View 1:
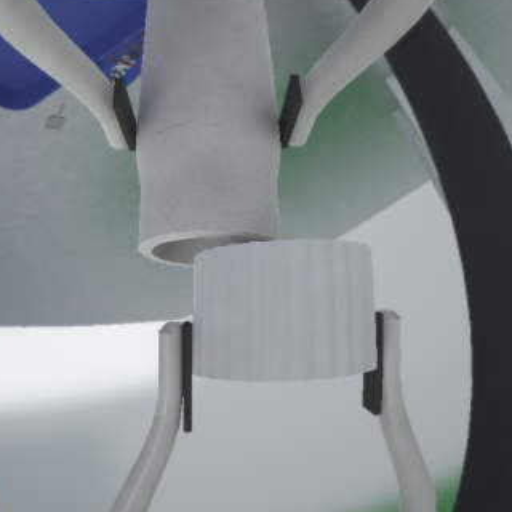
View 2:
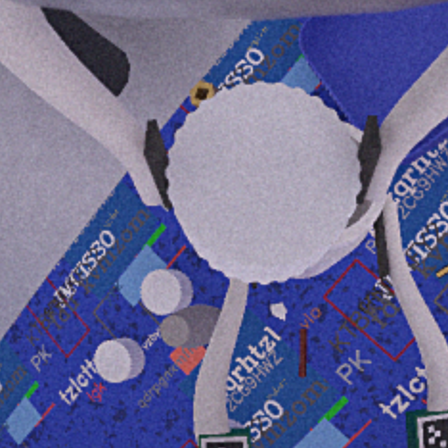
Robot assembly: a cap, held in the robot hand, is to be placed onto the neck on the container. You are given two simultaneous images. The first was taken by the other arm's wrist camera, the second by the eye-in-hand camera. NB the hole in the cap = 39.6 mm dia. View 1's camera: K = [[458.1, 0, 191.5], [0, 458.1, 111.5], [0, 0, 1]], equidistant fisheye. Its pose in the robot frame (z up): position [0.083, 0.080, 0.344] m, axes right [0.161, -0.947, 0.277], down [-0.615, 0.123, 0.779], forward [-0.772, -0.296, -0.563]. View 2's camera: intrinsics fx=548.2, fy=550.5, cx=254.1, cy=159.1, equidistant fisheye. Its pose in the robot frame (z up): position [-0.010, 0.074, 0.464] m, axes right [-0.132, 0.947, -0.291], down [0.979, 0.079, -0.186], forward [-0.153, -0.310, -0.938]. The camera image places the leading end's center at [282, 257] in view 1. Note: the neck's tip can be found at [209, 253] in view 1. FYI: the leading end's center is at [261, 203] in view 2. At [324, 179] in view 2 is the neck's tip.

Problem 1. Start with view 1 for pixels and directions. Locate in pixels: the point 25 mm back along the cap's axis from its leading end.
[283, 353]
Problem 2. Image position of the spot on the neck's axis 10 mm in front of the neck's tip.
[209, 288]
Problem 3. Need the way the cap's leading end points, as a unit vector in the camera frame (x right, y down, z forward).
[0.03, -0.88, 0.47]
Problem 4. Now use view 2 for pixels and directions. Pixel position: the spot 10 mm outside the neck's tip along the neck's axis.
[328, 170]
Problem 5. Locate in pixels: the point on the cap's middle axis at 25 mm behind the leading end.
[263, 176]
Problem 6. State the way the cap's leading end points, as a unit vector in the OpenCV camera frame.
[-0.01, 0.34, 0.94]
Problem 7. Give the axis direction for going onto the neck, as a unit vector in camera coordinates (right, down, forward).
[0.01, 0.28, 0.96]
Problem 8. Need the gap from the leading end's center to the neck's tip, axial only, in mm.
3.4 mm
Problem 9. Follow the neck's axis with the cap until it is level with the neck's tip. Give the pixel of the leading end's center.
[261, 206]
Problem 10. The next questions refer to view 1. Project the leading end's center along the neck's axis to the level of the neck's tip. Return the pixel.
[282, 244]
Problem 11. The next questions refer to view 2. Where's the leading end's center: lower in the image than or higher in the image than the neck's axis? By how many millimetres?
Lower, 7.9 mm
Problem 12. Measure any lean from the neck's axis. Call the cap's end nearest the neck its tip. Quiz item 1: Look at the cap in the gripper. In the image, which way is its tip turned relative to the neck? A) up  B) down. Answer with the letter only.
B
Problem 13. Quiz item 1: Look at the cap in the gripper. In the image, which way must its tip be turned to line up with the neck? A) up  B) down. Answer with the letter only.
A
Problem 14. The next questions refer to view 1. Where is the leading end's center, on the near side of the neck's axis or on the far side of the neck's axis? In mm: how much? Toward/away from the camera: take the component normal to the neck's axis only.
Near side, 5.1 mm
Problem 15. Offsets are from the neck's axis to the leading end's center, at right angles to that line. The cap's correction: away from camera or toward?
Away from the camera.
